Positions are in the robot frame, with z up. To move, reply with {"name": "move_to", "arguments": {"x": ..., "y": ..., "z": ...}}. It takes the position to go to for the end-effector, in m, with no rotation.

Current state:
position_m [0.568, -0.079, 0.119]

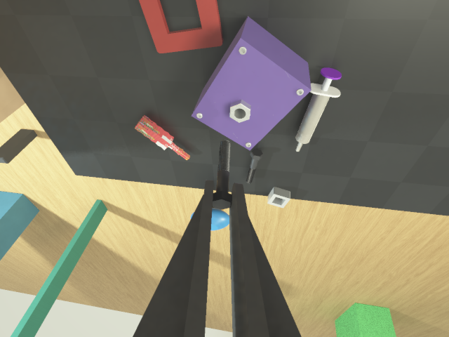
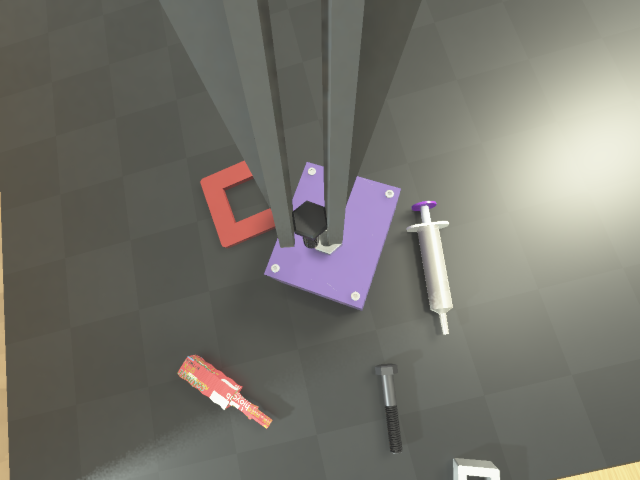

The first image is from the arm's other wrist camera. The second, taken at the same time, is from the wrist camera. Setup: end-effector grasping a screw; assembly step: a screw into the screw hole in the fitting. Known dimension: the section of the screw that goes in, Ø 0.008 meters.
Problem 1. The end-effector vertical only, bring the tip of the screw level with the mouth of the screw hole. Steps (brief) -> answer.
Now at [0.568, -0.079, 0.119]
Move by [0.000, 0.000, -0.029]
x: 0.568 + 0.000 = 0.568
y: -0.079 + 0.000 = -0.079
z: 0.119 - 0.029 = 0.090
=> {"name": "move_to", "arguments": {"x": 0.568, "y": -0.079, "z": 0.090}}
